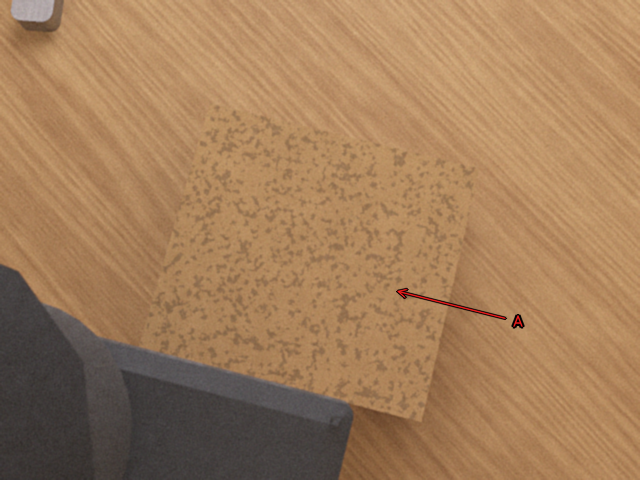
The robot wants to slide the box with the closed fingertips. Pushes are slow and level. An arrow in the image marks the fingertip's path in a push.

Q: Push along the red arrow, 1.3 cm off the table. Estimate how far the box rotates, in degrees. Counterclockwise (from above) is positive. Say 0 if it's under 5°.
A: 0
